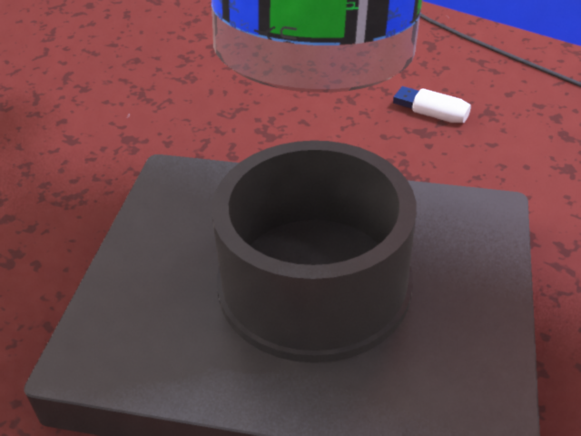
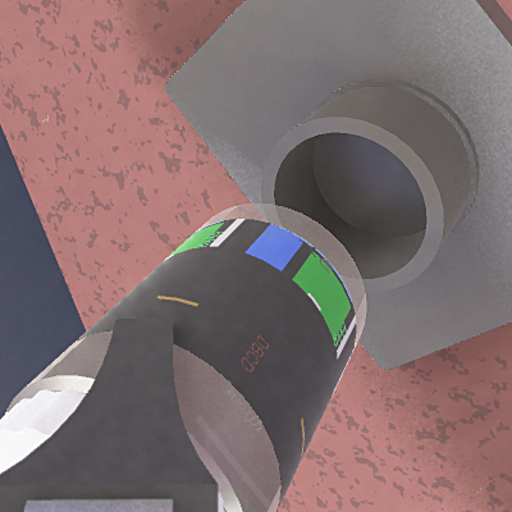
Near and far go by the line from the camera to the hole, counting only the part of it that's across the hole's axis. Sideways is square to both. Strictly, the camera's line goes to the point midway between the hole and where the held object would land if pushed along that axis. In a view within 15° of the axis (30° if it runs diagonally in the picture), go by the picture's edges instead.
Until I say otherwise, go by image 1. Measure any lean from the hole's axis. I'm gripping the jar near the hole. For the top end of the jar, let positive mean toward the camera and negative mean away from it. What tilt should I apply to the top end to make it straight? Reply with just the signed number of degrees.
7

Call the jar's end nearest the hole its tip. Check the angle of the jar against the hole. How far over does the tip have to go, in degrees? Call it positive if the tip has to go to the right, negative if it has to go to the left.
+3°
